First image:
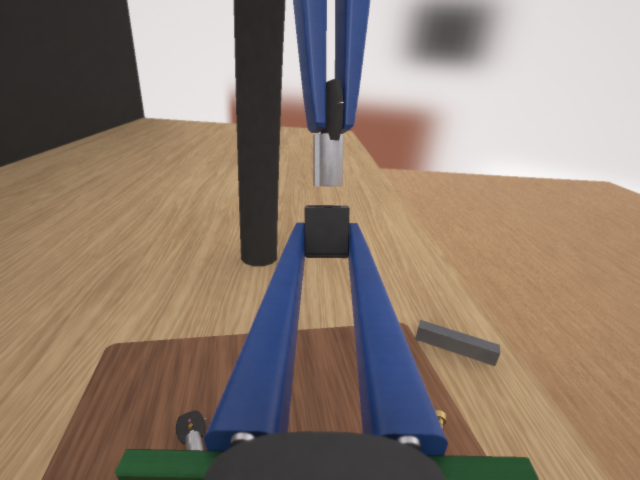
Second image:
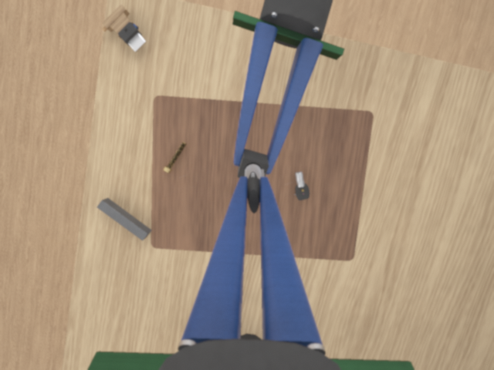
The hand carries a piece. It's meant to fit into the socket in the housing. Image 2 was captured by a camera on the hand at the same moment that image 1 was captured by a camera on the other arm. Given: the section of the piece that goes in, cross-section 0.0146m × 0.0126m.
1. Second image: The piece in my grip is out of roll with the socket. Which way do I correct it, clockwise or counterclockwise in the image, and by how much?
Clockwise, by 19°.

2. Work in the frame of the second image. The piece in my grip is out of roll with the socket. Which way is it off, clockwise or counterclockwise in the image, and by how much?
Counterclockwise, by 19°.

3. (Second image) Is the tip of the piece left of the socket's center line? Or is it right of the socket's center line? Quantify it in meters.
0.0000 m

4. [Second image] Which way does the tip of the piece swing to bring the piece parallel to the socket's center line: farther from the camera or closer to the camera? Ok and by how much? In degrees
0 degrees

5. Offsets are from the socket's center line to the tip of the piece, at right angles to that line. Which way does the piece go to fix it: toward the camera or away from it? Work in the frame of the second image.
Away from the camera, 4.2 mm.

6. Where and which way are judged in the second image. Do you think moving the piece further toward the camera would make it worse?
Yes
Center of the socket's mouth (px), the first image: (327, 206)
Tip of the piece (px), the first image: (330, 186)
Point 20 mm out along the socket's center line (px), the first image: (327, 166)
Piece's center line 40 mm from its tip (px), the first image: (330, 100)
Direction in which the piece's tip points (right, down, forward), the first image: [-0.01, 0.98, 0.17]
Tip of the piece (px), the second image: (253, 171)
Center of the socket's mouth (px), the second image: (253, 171)
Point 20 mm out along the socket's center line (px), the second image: (253, 181)
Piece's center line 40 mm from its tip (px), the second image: (253, 196)
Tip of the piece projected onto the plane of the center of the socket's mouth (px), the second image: (252, 166)
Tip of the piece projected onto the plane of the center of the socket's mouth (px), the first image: (329, 207)
